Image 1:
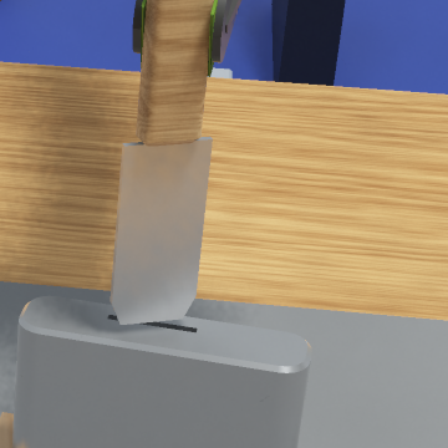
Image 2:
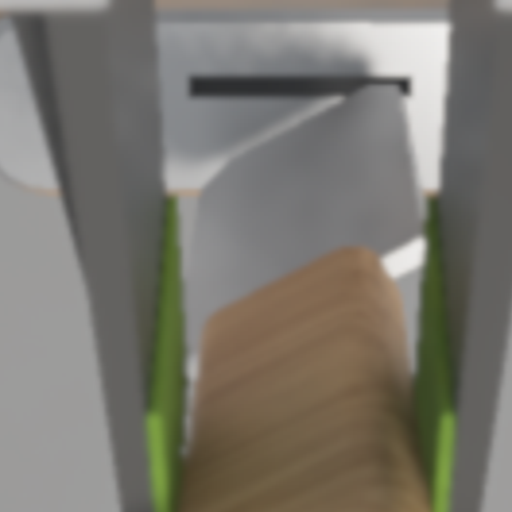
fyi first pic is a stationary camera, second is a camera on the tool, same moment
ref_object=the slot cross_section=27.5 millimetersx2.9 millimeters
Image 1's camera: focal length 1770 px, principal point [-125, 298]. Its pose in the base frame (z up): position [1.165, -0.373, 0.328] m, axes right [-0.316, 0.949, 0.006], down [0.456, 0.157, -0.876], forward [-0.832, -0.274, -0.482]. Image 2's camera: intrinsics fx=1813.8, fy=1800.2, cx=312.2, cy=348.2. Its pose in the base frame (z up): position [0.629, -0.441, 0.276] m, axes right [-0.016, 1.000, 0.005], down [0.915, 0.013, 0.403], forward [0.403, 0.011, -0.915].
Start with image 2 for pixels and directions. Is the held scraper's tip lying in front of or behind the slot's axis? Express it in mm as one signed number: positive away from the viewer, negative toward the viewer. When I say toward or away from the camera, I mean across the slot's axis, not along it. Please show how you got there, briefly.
Image 2: tip at [301, 125], slot at [300, 86]
Image 1: tip at [151, 321], slot at [152, 323]
Let g be the gap along the axis, d the offset away from image 2's camera, and s the offset to the right in image 2
s ≈ 0.1 mm
In image 2 it looks 4.8 mm out along the axis: 0.27 g + 0.96 d = 4.8
In image 1 it looks 0.7 mm out along the axis: 0.87 g - 0.48 d - 0.06 s = 0.7
Solving: g = 3.1 mm, d = 4.1 mm
Final answer: 4.1

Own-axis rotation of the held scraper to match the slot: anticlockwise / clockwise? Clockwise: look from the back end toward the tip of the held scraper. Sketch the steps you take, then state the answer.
Across its tip, its midline runs from [231, 162] to [373, 87]
Matched to the slot, that would run from [220, 125] to [383, 125]
So it's rolled about 29° anticlockwise
Final answer: Clockwise

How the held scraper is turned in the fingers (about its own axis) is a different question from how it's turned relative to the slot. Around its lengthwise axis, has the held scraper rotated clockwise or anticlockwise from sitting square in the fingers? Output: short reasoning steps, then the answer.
Across its tip, its midline runs from [231, 162] to [373, 87]
Square in the fingers, that would run from [220, 125] to [383, 125]
So it's rolled about 29° anticlockwise
Final answer: Anticlockwise
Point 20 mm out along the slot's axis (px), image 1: [157, 266]
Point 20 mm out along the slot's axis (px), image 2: [300, 133]
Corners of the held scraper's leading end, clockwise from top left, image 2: [229, 159], [371, 84], [375, 91], [233, 166]
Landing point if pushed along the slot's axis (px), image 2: [301, 118]
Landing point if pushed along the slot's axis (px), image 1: [150, 329]
